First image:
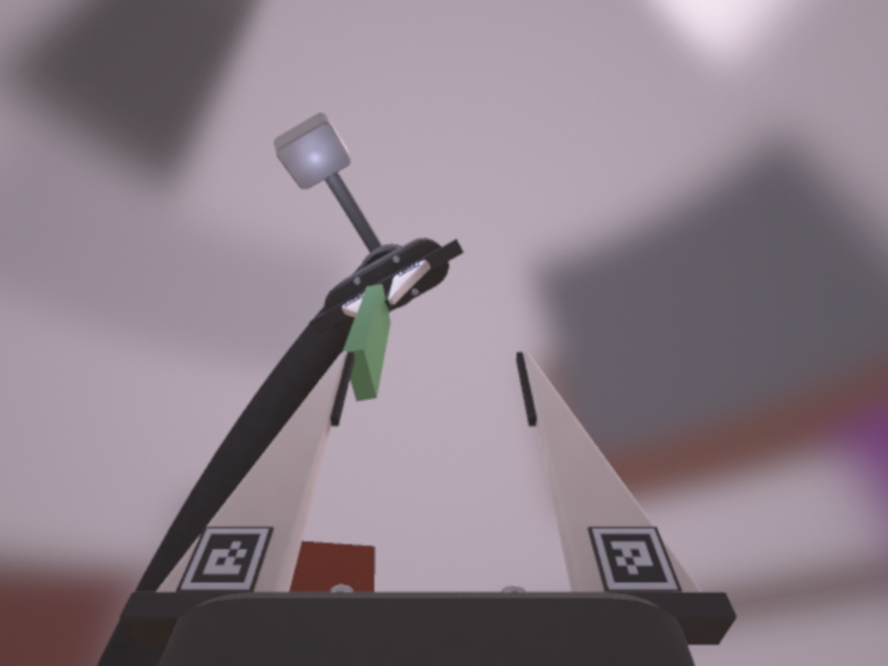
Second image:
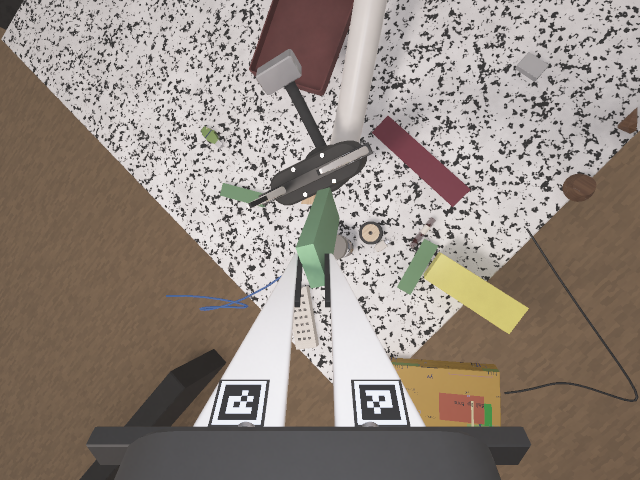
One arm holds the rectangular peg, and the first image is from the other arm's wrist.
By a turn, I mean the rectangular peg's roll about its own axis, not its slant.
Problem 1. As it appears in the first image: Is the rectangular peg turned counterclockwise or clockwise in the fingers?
Clockwise
